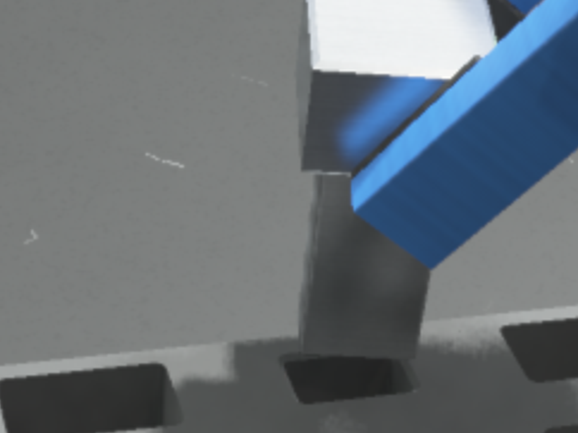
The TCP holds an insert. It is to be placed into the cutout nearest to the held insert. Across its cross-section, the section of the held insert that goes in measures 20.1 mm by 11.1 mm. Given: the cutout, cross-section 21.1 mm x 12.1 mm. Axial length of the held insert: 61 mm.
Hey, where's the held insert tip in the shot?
(355, 341)
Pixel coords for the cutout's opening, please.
(349, 372)
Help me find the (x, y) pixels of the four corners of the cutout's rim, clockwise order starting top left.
(281, 357), (394, 345), (416, 387), (300, 401)
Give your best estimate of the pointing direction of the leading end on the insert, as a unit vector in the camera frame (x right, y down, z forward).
[-0.10, 0.74, 0.67]
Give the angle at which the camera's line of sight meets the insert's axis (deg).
51.8
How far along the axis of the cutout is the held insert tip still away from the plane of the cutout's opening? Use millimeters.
6.3 mm
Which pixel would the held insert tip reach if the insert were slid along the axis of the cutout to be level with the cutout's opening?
(351, 369)
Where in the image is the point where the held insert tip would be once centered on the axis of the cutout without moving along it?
(353, 344)
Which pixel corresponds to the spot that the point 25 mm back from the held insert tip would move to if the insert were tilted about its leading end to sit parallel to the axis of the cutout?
(372, 220)
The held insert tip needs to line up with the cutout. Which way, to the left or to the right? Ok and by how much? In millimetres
0.3 mm left
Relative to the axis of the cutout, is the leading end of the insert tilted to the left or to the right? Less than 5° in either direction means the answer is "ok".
ok
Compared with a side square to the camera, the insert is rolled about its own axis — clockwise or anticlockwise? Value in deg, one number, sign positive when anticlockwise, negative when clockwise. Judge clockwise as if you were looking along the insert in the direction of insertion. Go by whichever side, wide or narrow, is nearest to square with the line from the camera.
8.6
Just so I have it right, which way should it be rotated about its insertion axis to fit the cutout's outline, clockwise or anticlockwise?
Anticlockwise
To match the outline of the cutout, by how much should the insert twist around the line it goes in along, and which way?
Anticlockwise, 14.1°.
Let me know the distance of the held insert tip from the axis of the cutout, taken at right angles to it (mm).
1.0
